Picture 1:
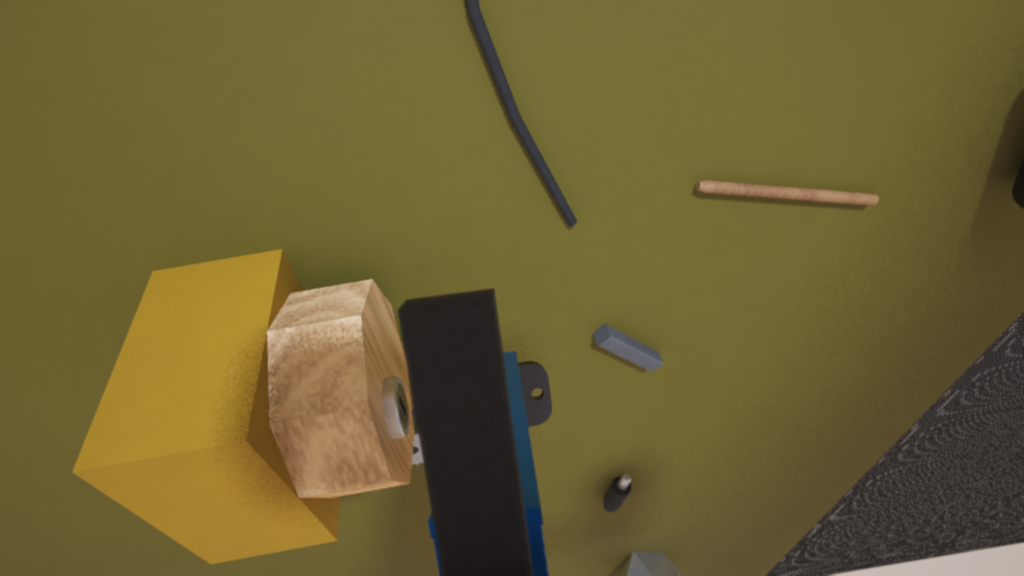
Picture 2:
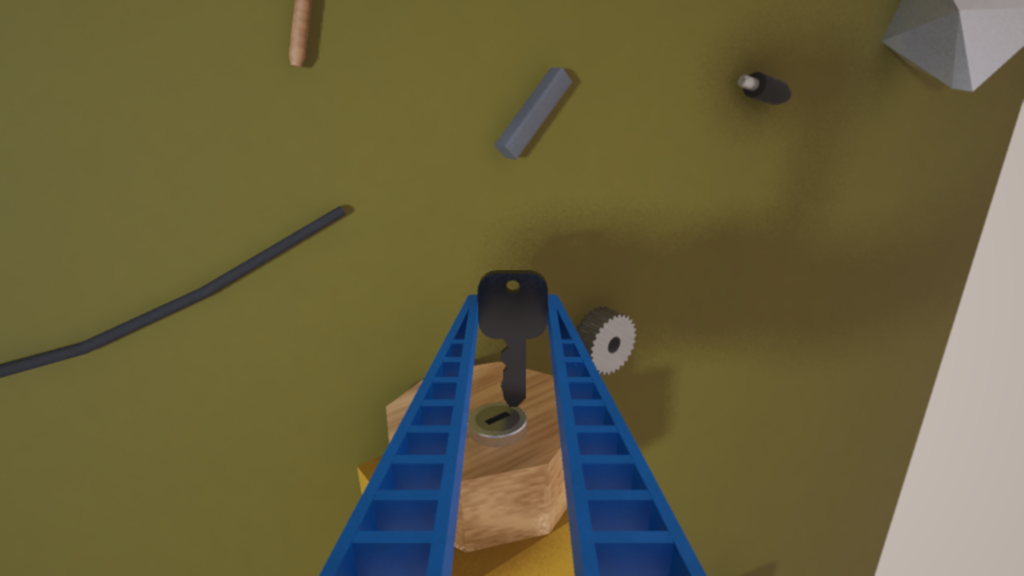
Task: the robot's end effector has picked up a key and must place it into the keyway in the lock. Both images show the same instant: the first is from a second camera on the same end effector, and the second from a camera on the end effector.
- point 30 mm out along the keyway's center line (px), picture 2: [492, 331]
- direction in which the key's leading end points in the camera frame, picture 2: [0.00, 0.95, 0.32]
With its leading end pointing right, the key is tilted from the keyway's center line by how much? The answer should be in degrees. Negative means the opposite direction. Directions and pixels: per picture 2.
-2
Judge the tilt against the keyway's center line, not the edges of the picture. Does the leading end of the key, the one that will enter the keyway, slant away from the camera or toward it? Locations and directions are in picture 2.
toward
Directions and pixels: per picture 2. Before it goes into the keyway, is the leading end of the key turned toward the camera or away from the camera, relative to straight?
toward
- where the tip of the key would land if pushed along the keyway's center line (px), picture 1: [407, 414]
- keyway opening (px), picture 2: [497, 418]
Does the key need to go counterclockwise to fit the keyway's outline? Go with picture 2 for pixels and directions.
Yes
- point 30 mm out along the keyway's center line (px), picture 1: [499, 388]
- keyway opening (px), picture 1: [402, 405]
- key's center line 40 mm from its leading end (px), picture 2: [512, 285]
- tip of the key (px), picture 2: [513, 405]
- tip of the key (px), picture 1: [412, 414]
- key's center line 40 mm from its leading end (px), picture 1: [536, 392]
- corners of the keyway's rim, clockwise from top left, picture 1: [399, 394], [405, 408], [405, 416], [399, 402]
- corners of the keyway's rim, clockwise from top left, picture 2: [483, 421], [505, 411], [510, 415], [489, 425]
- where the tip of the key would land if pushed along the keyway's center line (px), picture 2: [513, 409]
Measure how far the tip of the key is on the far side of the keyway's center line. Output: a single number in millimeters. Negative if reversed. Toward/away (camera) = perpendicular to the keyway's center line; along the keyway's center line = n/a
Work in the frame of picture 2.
4
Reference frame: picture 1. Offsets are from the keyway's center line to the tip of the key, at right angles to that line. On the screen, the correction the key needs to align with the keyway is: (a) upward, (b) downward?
(a) upward
